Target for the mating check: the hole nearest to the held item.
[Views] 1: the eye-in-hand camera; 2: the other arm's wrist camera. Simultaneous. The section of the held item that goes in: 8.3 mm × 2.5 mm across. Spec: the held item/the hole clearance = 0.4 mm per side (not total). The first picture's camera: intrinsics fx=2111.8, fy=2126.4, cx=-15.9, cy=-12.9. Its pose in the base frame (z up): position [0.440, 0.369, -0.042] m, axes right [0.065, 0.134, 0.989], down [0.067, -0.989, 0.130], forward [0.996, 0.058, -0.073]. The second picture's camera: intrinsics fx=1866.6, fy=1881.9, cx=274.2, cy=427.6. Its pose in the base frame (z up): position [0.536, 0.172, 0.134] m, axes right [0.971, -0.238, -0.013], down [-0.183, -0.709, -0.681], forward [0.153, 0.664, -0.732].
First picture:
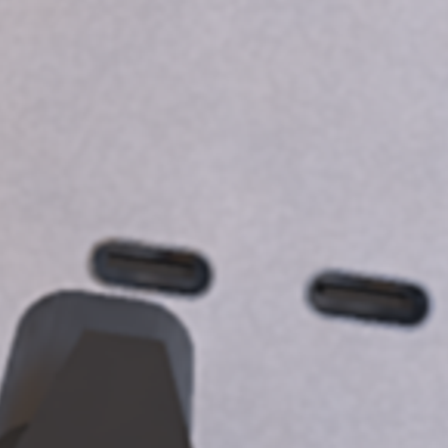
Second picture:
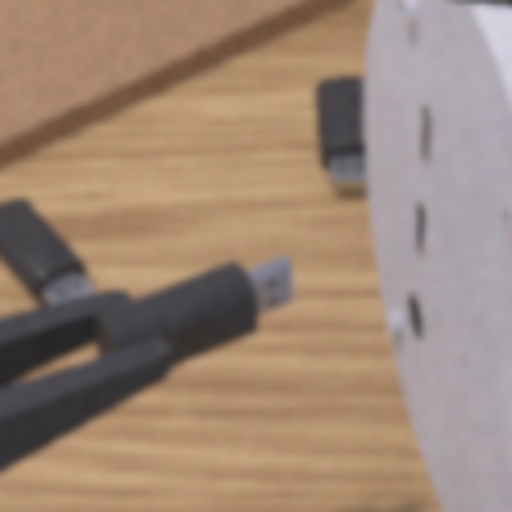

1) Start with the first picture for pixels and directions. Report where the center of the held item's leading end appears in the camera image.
(109, 311)
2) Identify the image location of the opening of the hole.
(151, 268)
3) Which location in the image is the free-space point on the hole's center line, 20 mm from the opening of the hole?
(155, 288)
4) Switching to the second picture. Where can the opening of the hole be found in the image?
(420, 230)
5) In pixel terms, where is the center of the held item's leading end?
(289, 278)
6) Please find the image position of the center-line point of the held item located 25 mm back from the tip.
(127, 344)
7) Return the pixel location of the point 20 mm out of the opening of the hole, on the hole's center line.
(281, 255)
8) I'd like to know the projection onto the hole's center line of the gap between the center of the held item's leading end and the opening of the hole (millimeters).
19.5 mm
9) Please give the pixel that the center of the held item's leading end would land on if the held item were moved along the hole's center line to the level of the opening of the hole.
(424, 254)
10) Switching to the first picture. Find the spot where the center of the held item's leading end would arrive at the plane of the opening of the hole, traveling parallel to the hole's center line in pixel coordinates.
(111, 289)
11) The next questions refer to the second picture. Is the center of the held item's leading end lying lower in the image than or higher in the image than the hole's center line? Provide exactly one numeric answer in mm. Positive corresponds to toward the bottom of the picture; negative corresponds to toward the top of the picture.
3.4
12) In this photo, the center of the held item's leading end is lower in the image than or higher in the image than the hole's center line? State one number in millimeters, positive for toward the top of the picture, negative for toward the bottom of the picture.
-3.4
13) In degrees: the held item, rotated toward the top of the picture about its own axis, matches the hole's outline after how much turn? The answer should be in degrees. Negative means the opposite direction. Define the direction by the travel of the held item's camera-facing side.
0
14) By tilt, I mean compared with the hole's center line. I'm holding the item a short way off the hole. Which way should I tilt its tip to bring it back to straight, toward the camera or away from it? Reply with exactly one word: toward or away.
toward
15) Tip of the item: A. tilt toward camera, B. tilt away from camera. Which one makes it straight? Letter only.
A
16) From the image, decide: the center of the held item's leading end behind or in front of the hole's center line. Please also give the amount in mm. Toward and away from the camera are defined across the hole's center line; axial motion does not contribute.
Behind, 0.5 mm
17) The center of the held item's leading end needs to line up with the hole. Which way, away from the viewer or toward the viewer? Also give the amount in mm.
Toward, 0.5 mm
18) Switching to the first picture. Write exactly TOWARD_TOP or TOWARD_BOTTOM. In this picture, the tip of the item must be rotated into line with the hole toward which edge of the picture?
TOWARD_BOTTOM
